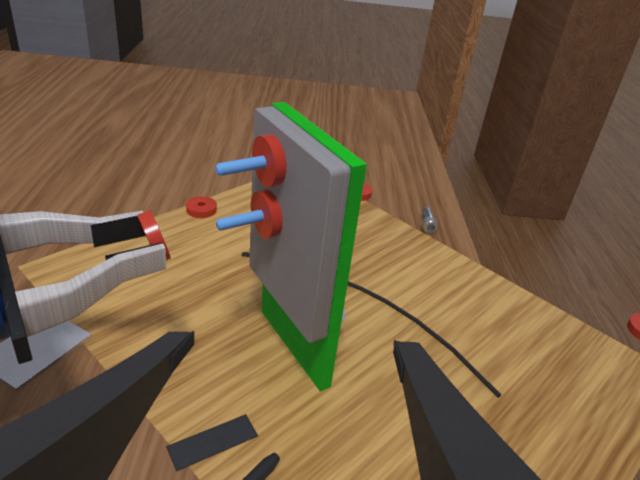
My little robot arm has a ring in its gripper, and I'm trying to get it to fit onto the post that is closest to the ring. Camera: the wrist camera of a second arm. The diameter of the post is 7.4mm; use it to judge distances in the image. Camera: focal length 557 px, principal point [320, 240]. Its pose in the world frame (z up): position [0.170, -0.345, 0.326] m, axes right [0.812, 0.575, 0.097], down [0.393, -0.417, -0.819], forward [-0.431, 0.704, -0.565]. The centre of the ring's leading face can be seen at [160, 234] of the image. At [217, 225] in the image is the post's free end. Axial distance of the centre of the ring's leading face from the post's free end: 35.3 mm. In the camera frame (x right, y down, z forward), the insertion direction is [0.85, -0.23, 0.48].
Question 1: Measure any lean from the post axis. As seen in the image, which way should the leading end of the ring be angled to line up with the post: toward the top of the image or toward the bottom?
bottom
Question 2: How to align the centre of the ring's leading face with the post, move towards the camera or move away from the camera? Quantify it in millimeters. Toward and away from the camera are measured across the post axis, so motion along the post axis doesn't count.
away, 2 mm
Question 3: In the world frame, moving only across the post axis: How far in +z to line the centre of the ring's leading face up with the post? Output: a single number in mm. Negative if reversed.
-3
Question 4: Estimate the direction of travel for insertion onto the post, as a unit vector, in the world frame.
[0.39, 0.92, 0.00]
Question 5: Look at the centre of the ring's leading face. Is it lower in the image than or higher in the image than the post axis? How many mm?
higher, 2 mm
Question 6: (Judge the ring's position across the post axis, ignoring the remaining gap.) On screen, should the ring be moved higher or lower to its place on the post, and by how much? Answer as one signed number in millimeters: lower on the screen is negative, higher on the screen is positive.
-2 mm
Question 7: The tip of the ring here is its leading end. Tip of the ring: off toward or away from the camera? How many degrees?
Toward, 10.6°
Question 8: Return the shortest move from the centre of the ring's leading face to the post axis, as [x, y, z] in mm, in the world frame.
[-0.1, 0.0, -3.0]
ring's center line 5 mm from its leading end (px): [152, 237]
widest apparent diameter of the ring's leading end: 53 px
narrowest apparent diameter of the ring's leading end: 2 px
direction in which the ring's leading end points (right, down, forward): [0.87, -0.39, 0.29]
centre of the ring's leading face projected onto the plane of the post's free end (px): [217, 221]
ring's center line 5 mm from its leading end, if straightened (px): [151, 236]
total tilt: 14.1°
